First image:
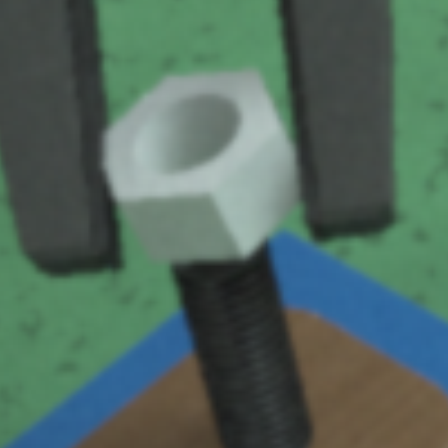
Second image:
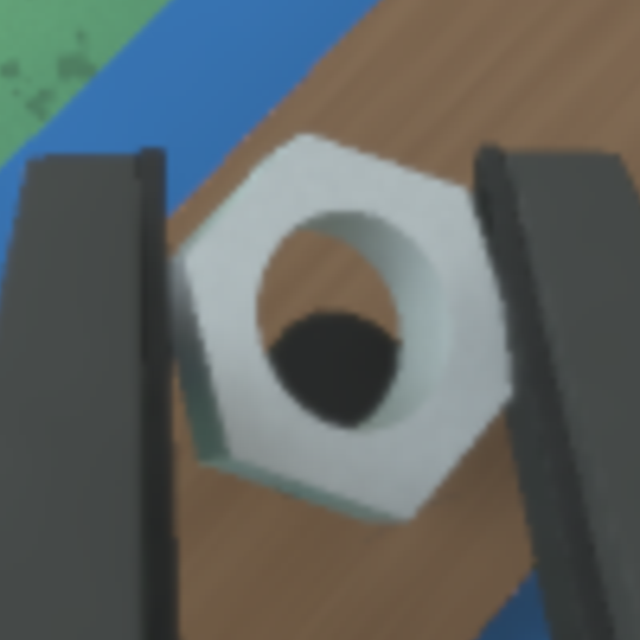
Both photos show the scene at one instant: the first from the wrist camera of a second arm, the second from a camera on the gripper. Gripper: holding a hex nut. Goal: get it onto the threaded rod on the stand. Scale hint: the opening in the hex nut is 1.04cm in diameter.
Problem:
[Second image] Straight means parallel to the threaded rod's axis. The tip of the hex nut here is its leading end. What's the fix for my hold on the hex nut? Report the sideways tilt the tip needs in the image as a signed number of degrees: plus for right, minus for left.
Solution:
11°
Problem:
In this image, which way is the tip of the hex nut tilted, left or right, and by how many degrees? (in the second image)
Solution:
Left, 11 degrees
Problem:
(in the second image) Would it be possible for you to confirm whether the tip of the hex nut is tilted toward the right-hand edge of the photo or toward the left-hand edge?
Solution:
It is tilted toward the left-hand edge.
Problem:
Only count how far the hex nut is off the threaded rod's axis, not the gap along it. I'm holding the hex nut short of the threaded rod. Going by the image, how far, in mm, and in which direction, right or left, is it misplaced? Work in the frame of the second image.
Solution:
2 mm, left
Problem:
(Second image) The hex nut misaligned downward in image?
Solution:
No
